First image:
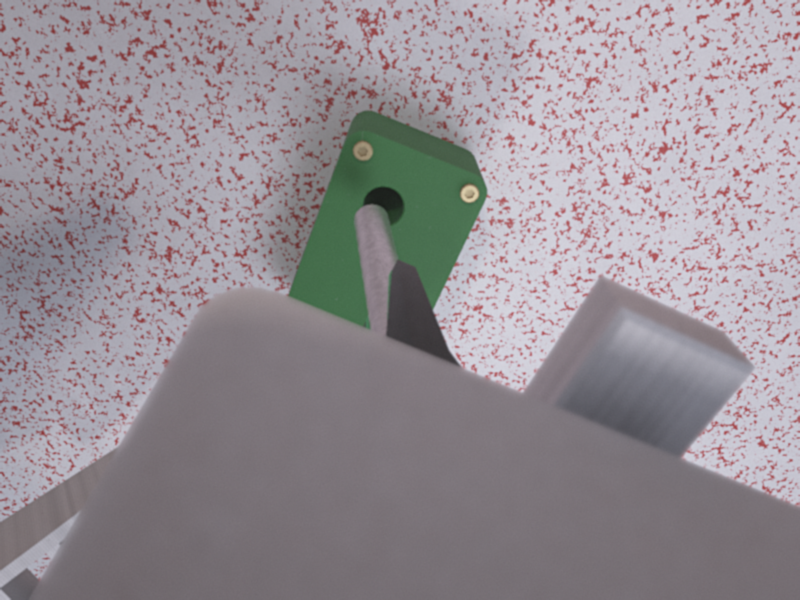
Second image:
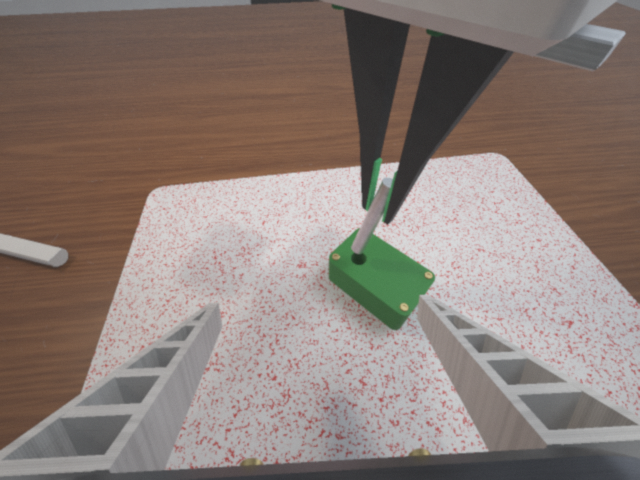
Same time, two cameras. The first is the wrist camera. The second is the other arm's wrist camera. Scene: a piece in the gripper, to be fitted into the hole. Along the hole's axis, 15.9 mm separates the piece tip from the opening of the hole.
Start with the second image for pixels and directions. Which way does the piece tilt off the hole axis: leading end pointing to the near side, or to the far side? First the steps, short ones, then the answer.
Leading end at (357,248)
50 mm back along its center line: (384,195)
If it were straight, that would be at (366,198)
The difference has a component of 6.6 px to the far side
At about 1.22 px/mm, that's 6.6 / 1.22 = 5.4 mm
Its tail end leans asin(5.4 / 50) = 6° that way, so its leading end points to the near side
=> Near side
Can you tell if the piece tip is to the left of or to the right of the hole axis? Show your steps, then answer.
Leading end at (357,248), hole at (358,258)
Gap along the axis ≈ 15.9 mm
Pushed straight in, it lands at (355,260)
Its miss has a component of 2.6 px left
Scale that way ≈ 1.32 px/mm
Offset = 2.6 / 1.32 = 2.0 mm
=> Left
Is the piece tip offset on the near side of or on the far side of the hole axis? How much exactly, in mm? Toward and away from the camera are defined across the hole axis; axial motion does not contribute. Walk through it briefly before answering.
The second image: leading end at (357,248), hole at (358,258)
The first image: leading end at (371,220), hole at (383,206)
Let g be the gap along the axis, d the offset away from the second image's camera, and s the offset to the right in the second image
s ≈ -1.9 mm
In the second image it looks 6.6 mm out along the axis: 0.55 g + 0.83 d + 0.01 s = 6.6
In the first image it looks -3.0 mm across the axis (right is positive): 0.98 d + 0.2 s = -3.0
Solving: g = 16.1 mm, d = -2.7 mm
=> 2.7 mm to the near side
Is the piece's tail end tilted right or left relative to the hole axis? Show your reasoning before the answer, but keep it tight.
Leading end at (357,248)
50 mm back along its center line: (384,195)
If it were straight, that would be at (366,198)
The difference has a component of 16.8 px right
At about 1.77 px/mm, that's 16.8 / 1.77 = 9.5 mm
Its tail end leans asin(9.5 / 50) = 11° that way, so its leading end points left
=> Right
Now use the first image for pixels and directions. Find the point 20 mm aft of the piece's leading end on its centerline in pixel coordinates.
(379,259)
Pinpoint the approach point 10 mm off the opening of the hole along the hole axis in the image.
(382,218)
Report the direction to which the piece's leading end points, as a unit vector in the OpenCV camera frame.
[-0.13, -0.59, 0.80]
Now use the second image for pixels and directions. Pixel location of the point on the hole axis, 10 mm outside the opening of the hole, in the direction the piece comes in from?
(360,250)
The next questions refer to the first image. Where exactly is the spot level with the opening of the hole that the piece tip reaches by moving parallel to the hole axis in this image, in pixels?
(373,201)
